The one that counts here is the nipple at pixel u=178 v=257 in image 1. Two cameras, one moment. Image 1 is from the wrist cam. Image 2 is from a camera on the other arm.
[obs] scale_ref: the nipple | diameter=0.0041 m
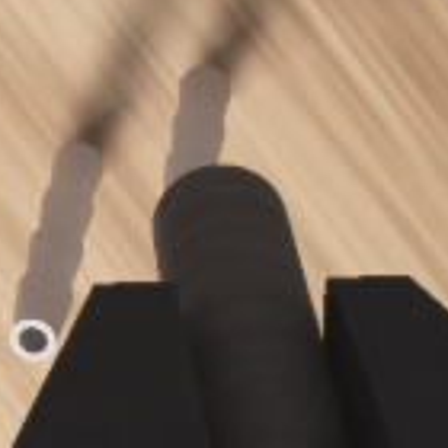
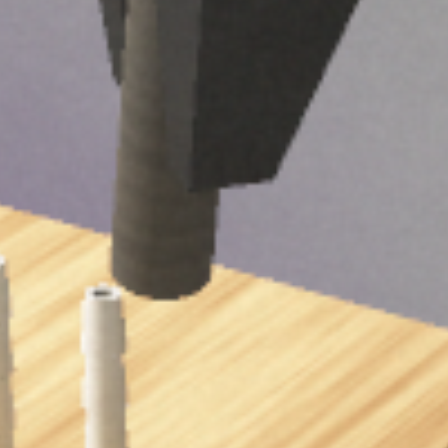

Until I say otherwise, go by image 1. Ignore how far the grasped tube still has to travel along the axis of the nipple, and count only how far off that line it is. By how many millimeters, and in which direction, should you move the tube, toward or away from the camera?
4.6 mm away from the camera

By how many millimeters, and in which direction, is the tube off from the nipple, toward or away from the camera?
4.6 mm toward the camera

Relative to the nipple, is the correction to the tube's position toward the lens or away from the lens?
Away from the lens

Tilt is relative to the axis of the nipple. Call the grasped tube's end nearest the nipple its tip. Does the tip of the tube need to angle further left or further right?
Further right

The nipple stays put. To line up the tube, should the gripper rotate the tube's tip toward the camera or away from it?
Rotate the tip 2° toward the camera.

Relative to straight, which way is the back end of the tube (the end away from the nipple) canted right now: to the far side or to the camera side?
Camera side

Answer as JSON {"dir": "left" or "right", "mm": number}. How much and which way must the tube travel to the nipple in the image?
{"dir": "left", "mm": 2.3}

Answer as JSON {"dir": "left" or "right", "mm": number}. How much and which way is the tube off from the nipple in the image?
{"dir": "right", "mm": 2.3}

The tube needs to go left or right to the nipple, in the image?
Left
